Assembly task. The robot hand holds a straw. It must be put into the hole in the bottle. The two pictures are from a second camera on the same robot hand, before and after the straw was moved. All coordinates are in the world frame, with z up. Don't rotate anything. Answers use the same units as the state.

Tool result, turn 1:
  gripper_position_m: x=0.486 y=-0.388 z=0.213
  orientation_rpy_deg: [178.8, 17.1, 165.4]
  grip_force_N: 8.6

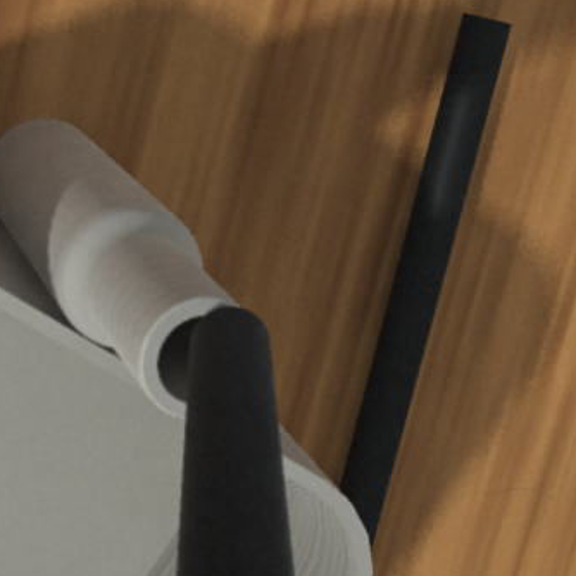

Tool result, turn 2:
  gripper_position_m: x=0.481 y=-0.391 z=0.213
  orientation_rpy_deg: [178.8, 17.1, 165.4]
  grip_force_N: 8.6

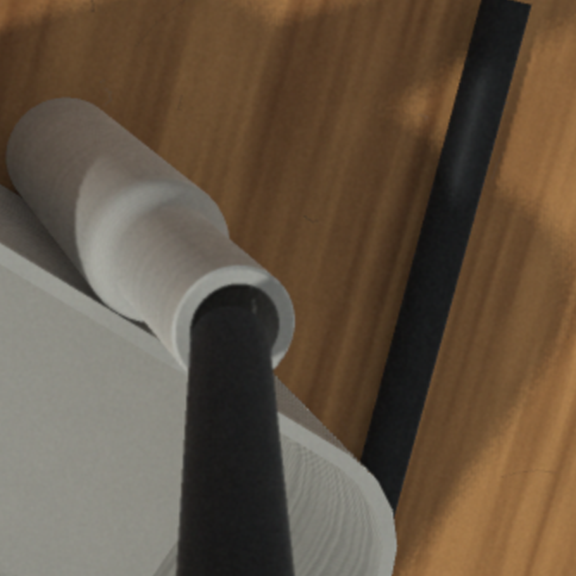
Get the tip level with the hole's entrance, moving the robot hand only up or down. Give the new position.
x=0.481 y=-0.391 z=0.211
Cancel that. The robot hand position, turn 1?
x=0.486 y=-0.388 z=0.213
